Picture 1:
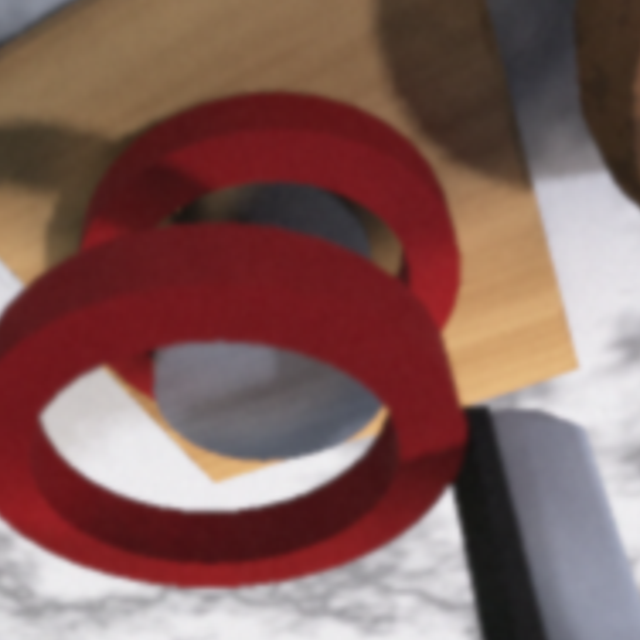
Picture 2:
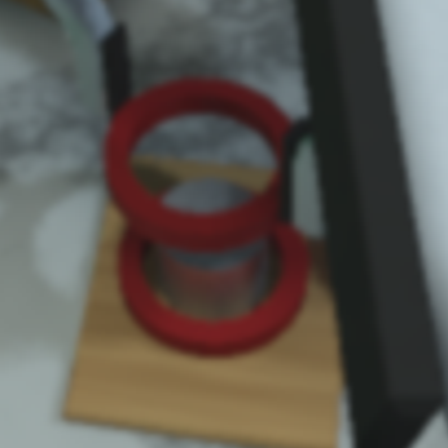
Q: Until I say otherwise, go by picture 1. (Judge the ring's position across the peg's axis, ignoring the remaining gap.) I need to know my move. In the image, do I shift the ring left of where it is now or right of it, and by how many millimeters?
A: Right of it, 5.1 mm
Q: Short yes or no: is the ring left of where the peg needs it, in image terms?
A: Yes
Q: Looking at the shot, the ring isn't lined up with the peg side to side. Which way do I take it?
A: Right
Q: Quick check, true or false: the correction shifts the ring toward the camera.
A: False
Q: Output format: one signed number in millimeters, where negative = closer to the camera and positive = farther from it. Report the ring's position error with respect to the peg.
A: -5.2
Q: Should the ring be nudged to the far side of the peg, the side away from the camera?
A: Yes
